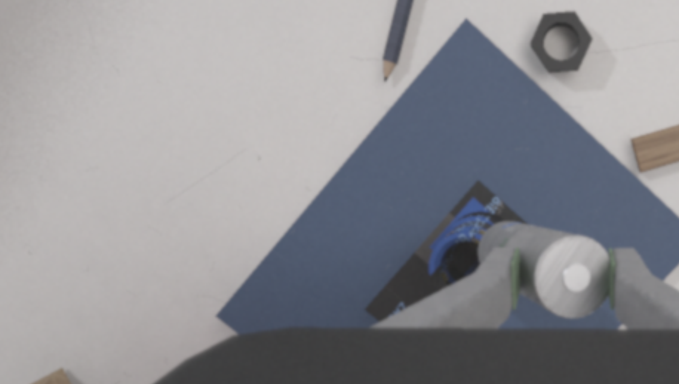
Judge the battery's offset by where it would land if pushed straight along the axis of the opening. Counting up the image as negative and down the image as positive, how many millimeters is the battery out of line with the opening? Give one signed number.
-15.4 mm

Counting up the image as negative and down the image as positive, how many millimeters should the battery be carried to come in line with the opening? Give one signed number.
+15.4 mm

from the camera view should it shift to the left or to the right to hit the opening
to the left

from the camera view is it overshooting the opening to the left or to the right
to the right

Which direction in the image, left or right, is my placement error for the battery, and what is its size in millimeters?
Right, 21.0 mm

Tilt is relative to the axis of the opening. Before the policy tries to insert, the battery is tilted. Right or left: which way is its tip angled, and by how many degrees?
Left, 18 degrees

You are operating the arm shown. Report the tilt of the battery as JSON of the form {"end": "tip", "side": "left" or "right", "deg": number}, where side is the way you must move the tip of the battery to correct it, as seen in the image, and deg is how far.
{"end": "tip", "side": "right", "deg": 18}

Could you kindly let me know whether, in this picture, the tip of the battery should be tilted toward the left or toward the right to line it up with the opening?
The tip should be tilted toward the right.

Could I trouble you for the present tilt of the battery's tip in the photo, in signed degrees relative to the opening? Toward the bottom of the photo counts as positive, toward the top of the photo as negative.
+4°

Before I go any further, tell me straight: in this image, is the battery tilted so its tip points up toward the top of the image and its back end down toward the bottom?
No

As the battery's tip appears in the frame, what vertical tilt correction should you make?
Tip tilted up
